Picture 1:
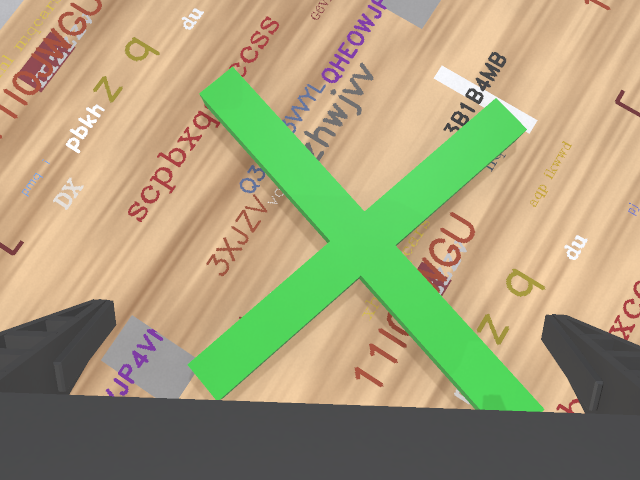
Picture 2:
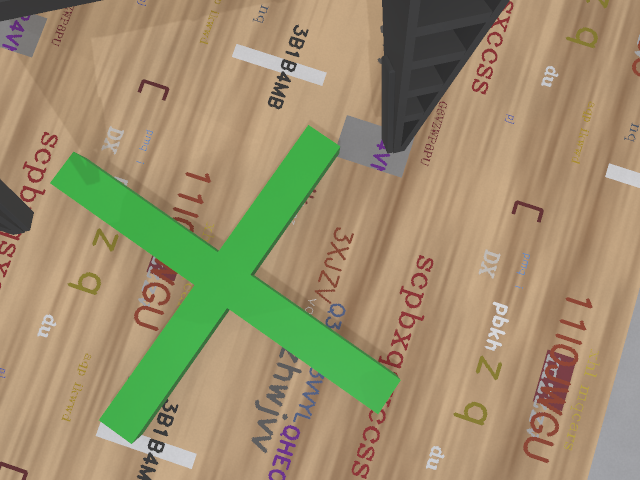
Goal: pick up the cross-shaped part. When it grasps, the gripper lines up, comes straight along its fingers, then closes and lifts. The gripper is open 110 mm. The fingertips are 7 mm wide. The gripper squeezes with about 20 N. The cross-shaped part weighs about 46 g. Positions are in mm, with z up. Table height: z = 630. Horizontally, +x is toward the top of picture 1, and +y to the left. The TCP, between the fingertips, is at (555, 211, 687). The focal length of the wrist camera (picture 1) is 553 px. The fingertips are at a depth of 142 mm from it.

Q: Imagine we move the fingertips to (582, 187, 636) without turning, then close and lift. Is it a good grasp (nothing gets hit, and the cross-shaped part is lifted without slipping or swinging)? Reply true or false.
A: true
